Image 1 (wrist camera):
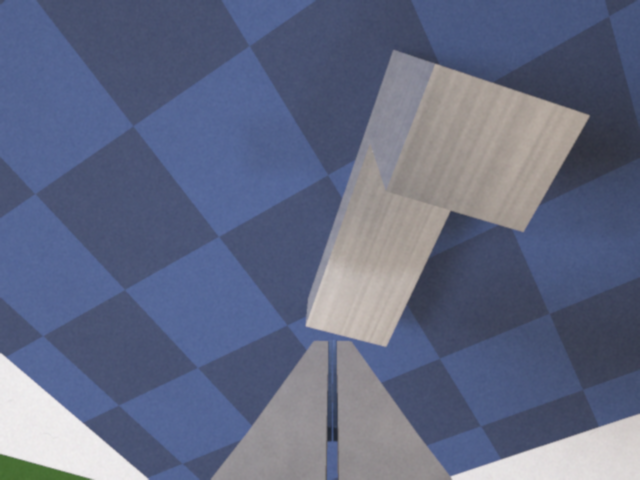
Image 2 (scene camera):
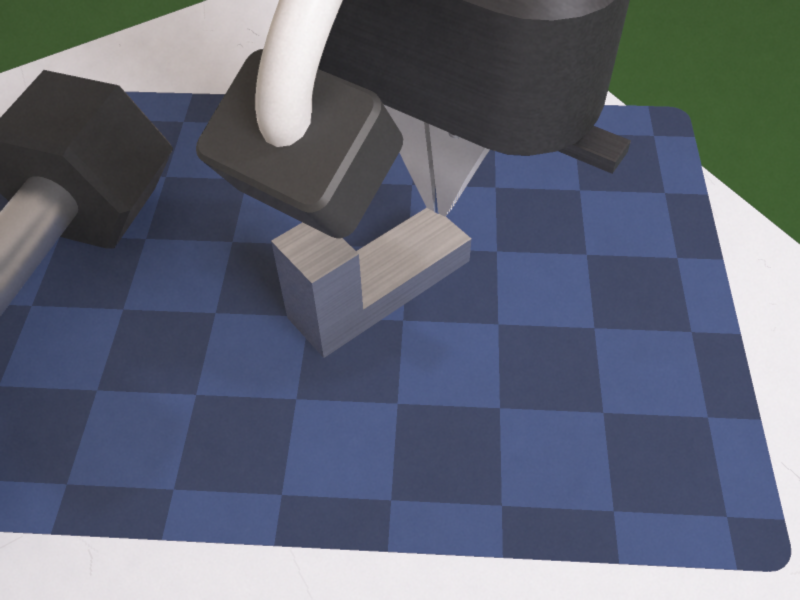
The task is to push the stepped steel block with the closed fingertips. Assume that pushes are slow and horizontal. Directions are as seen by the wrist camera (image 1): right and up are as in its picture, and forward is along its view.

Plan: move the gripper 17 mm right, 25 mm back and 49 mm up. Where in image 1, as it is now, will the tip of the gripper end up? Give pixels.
(428, 108)

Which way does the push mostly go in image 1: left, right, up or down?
up

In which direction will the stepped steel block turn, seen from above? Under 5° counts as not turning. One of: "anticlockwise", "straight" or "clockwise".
clockwise
